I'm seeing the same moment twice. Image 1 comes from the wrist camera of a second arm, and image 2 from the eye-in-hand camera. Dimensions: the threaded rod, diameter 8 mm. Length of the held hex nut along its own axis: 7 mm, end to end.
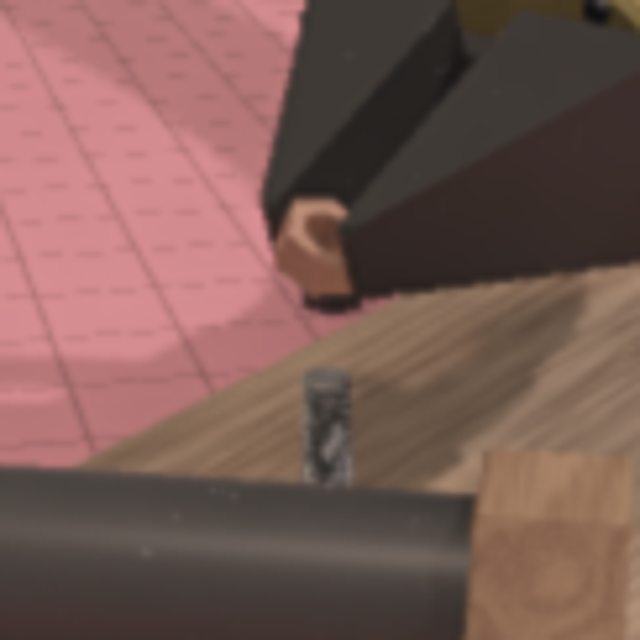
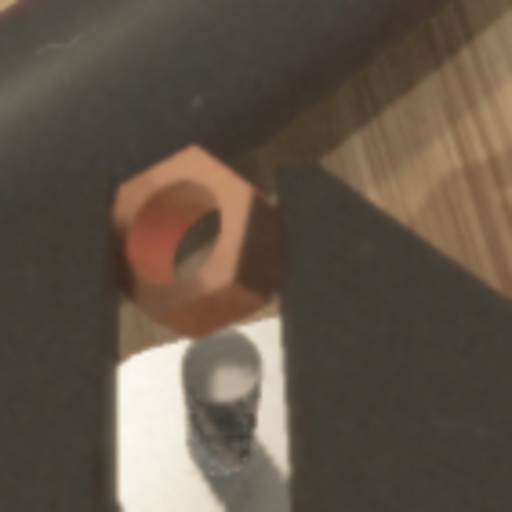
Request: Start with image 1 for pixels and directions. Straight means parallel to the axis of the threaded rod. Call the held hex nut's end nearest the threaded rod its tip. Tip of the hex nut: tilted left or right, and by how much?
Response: Left by 22°
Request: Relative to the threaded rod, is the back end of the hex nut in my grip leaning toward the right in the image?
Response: Yes
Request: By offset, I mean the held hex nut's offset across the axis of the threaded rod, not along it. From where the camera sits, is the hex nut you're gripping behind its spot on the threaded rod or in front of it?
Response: In front
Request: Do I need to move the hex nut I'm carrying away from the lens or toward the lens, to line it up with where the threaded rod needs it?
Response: I need to move it away from the lens.
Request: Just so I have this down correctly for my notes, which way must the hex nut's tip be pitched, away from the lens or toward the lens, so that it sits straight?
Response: Toward
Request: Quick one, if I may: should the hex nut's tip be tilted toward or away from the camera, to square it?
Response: Toward
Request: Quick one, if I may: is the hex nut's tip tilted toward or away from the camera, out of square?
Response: Away
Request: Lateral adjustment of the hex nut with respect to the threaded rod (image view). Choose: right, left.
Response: Right
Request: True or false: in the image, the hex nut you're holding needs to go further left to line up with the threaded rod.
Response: False
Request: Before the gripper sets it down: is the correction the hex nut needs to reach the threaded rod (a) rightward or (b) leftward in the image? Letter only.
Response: a
